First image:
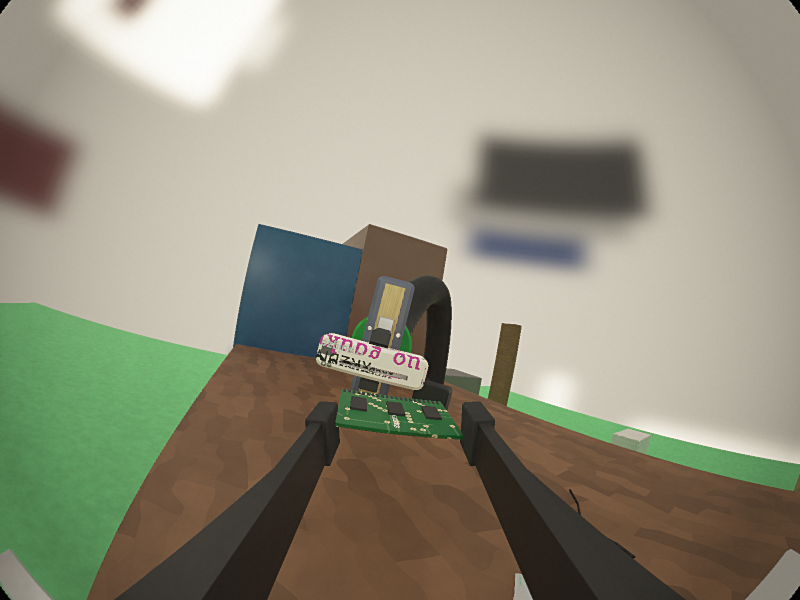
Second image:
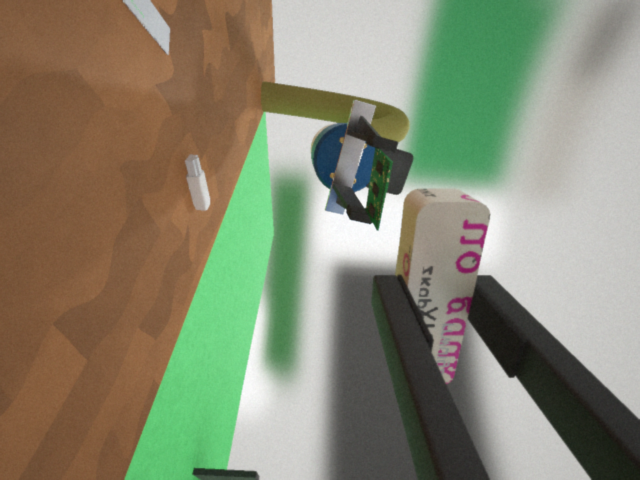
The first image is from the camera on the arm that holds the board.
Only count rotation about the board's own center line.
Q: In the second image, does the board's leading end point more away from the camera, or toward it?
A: Toward
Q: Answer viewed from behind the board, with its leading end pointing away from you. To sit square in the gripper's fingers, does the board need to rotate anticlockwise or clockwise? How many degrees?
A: 10 degrees anticlockwise
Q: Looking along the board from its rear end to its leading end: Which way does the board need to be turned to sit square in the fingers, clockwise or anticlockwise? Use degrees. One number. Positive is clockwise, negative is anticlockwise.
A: -10
